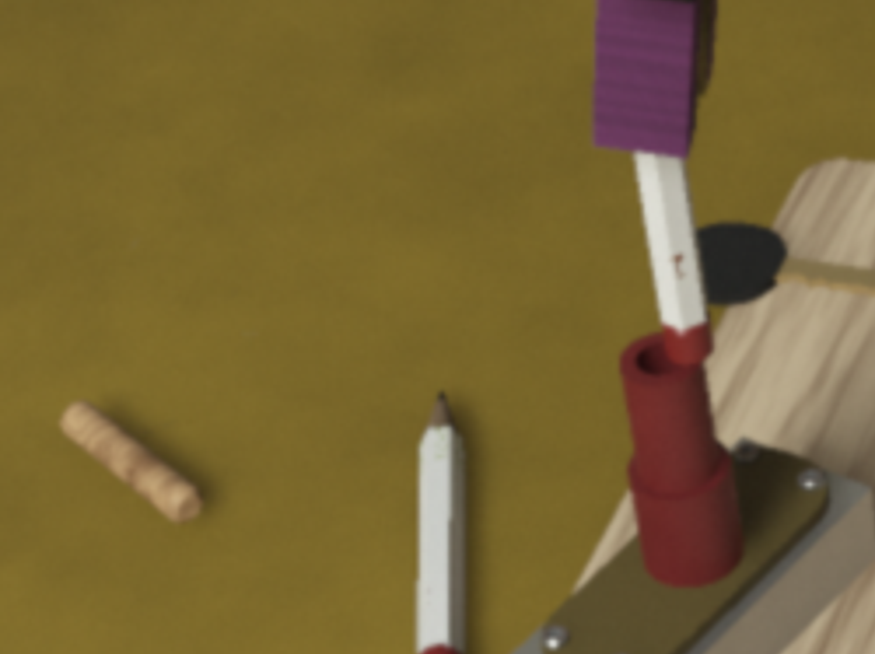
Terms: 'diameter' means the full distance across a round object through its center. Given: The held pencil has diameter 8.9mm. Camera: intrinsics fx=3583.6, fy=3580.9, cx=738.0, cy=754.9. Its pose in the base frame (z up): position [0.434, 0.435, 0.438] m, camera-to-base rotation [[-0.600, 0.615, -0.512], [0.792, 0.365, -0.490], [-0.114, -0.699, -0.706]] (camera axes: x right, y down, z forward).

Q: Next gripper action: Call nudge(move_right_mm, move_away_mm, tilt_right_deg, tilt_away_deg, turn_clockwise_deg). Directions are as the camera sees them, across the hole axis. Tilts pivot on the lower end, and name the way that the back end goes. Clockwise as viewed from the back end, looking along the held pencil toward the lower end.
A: nudge(-5.6, 2.5, 0, 0, 0)

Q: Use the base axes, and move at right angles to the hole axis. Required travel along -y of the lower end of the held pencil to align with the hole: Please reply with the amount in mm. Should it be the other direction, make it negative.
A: 6

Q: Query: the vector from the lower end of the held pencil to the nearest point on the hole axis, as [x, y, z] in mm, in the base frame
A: [2.0, -5.8, 0.0]

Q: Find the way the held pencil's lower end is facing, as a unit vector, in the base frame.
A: [0.00, 0.00, -1.00]

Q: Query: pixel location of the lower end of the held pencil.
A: [691, 353]

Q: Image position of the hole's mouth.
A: [661, 358]

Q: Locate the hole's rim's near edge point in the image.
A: [663, 374]

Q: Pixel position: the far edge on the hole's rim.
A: [658, 342]

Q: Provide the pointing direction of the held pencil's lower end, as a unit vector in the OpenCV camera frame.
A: [0.11, 0.70, 0.71]

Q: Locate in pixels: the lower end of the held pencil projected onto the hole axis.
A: [659, 349]

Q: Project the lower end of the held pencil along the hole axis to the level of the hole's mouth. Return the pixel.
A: [692, 362]

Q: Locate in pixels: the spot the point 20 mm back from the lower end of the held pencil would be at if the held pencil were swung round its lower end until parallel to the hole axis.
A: [677, 266]

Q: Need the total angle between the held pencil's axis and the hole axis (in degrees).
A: 0
